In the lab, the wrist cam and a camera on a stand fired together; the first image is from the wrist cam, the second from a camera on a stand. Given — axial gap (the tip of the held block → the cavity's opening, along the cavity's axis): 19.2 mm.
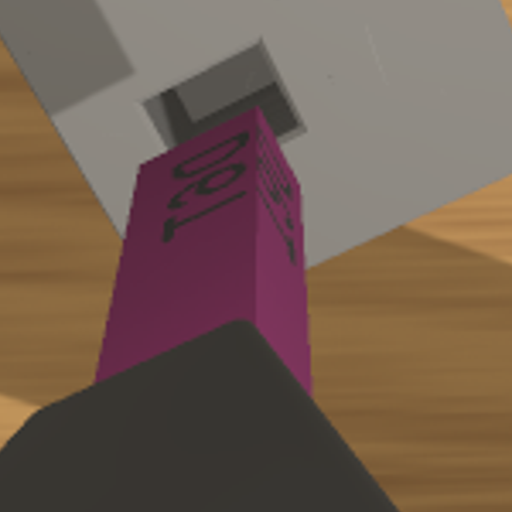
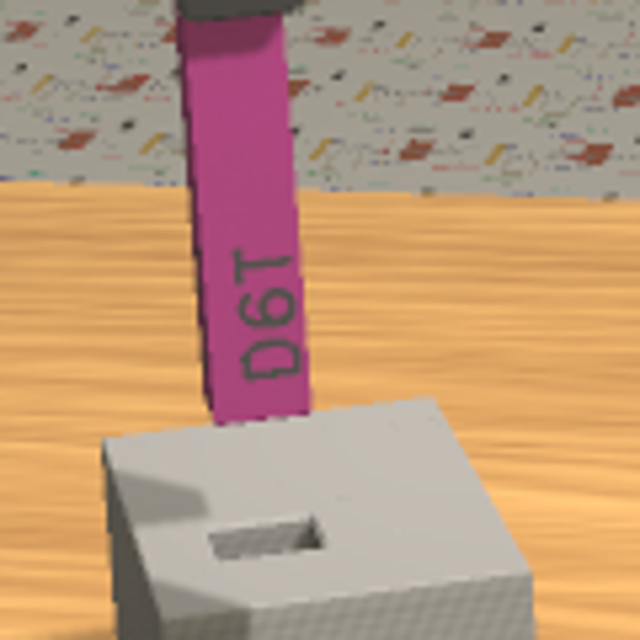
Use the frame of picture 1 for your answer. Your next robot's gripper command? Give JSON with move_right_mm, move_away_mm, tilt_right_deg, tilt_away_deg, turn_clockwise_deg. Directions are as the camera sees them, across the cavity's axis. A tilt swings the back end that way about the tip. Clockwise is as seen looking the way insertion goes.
{"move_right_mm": -0.4, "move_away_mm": 0.2, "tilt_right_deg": 0, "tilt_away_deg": 0, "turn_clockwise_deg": 0}
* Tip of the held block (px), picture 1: [220, 174]
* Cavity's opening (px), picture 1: [220, 117]
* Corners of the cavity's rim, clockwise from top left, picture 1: [140, 104], [257, 45], [299, 129], [185, 185]
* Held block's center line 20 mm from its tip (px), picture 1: [214, 252]
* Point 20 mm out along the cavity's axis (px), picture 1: [215, 179]
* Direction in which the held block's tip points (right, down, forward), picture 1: [0.02, -0.52, 0.85]
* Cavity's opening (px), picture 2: [264, 536]
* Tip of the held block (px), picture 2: [258, 408]
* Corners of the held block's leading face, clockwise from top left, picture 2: [204, 401], [300, 389], [312, 414], [215, 427]
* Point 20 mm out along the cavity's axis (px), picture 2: [254, 402]
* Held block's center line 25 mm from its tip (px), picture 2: [245, 239]
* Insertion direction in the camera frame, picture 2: [0.07, 0.99, 0.13]
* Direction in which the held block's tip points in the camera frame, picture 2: [0.08, 0.99, 0.13]
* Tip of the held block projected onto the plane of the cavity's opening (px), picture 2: [267, 536]
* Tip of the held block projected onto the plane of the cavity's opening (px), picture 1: [224, 115]
